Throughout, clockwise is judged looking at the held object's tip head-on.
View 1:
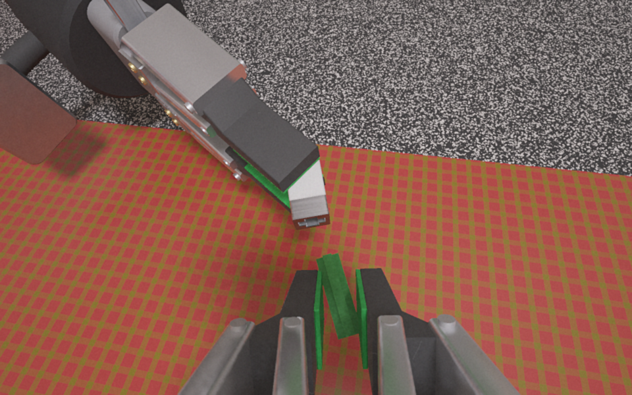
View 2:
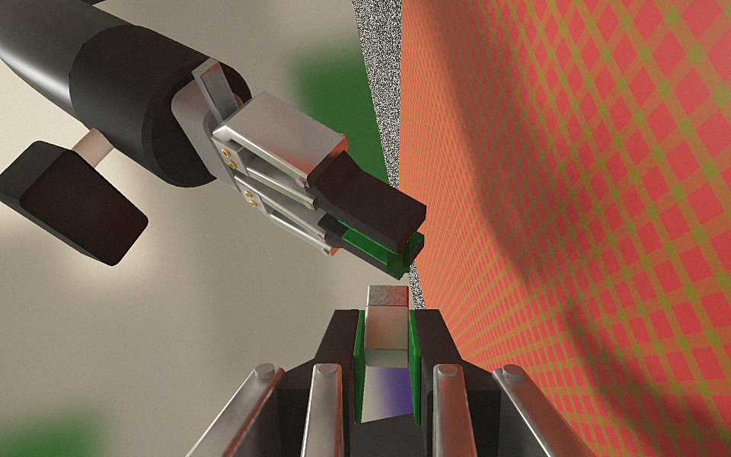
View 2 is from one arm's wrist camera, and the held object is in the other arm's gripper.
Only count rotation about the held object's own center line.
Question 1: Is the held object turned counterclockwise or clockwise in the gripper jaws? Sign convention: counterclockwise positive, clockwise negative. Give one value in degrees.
-0.1
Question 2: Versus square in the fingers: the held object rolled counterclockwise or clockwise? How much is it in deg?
clockwise, 0.1°
